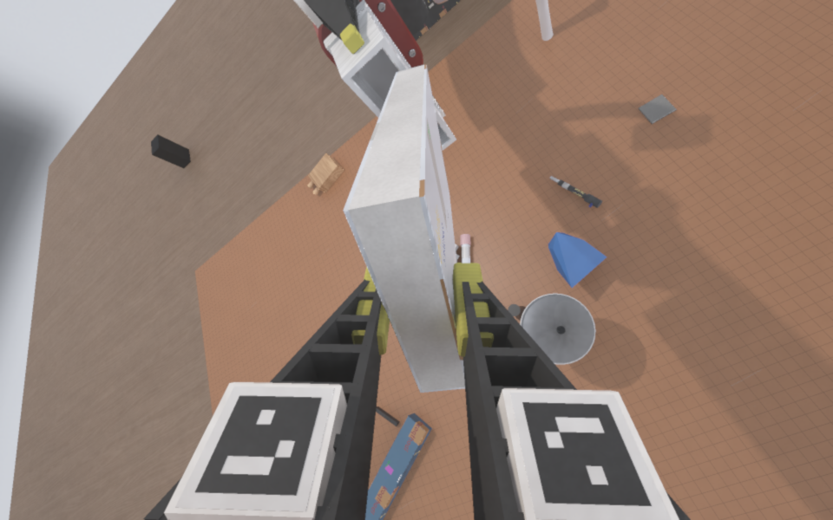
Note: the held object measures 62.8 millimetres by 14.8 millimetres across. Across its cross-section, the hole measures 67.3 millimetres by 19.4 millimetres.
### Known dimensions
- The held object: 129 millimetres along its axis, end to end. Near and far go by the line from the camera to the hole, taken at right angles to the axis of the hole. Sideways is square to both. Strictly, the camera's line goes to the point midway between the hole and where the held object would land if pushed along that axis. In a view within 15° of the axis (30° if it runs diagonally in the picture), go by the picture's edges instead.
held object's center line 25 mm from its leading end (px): x=424, y=151
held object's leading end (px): x=425, y=133
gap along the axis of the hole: 14.0 mm
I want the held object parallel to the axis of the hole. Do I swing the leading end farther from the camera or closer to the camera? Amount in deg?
23 degrees closer
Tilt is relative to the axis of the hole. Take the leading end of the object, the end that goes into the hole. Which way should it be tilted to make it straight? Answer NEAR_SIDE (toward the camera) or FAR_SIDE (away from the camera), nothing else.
NEAR_SIDE
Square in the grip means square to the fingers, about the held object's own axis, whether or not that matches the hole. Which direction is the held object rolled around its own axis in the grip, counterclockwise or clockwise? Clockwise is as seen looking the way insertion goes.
counterclockwise
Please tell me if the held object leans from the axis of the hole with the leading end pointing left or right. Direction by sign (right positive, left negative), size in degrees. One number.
10
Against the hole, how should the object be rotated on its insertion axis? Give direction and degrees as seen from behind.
Anticlockwise 24°
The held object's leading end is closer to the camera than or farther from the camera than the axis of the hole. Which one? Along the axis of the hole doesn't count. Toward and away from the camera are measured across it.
farther
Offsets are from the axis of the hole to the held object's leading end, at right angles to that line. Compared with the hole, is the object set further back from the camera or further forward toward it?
Further back
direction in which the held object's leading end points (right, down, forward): [0.03, -0.63, 0.78]
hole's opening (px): x=407, y=113
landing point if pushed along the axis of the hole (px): x=416, y=119
